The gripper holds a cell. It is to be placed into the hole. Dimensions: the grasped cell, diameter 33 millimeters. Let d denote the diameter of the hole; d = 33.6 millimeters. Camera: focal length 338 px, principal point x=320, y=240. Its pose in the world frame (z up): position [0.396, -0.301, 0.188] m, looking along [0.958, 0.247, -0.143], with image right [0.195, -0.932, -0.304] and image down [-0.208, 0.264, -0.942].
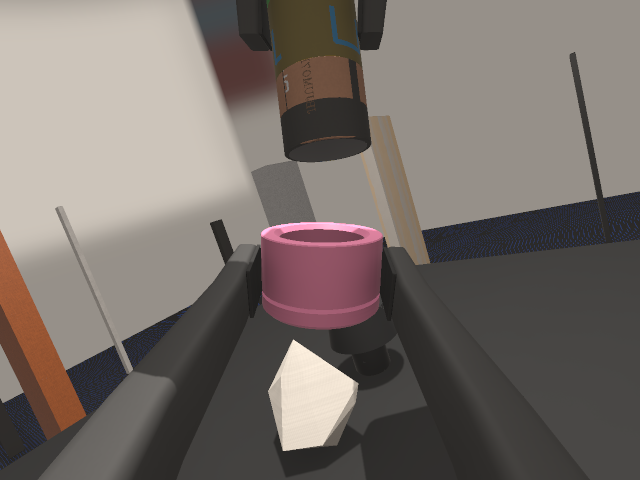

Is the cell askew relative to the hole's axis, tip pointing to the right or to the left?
right

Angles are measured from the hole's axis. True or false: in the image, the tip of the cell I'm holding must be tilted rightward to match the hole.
False

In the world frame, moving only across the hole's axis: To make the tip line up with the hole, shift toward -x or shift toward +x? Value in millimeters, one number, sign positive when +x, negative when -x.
-2

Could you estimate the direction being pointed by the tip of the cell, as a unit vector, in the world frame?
[-0.19, 0.15, -0.97]

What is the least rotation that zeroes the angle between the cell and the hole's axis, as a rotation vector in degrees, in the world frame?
[10, -10, -4]

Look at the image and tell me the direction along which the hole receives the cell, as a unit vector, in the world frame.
[0.00, 0.33, -0.95]

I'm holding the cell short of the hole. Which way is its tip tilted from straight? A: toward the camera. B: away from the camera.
A

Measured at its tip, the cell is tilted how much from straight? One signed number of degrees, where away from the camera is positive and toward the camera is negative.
-12.7°

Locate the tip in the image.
x=327, y=151

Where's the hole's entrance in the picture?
x=321, y=232

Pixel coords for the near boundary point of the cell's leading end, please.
x=327, y=138

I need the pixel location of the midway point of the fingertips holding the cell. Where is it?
x=312, y=42

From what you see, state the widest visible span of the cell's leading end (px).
88 px

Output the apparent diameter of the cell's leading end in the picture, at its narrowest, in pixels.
23 px

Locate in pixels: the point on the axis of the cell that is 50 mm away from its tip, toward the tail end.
x=312, y=21

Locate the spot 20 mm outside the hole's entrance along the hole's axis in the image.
x=322, y=180

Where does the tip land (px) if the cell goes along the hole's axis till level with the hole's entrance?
x=326, y=231

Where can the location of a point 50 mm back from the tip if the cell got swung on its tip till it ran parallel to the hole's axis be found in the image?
x=331, y=2

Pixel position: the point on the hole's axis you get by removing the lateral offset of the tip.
x=323, y=151

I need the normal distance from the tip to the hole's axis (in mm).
2 mm
